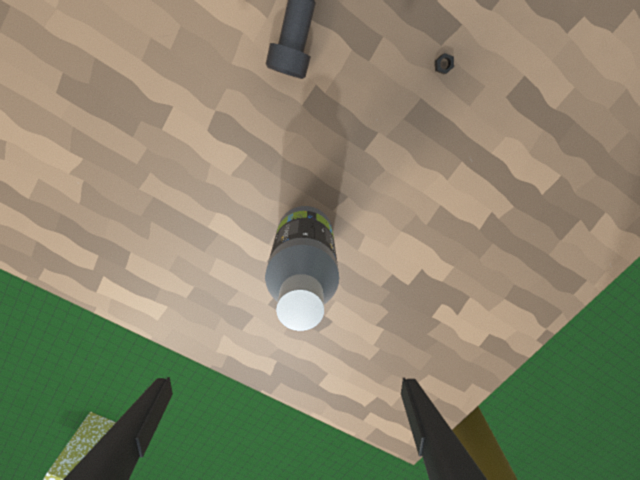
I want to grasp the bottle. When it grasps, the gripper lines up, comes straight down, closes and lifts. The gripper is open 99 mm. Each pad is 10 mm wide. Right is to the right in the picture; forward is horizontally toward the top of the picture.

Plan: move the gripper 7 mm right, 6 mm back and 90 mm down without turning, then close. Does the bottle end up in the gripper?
Yes

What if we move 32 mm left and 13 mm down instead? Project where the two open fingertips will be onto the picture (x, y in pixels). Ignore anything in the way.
(112, 364) and (326, 364)
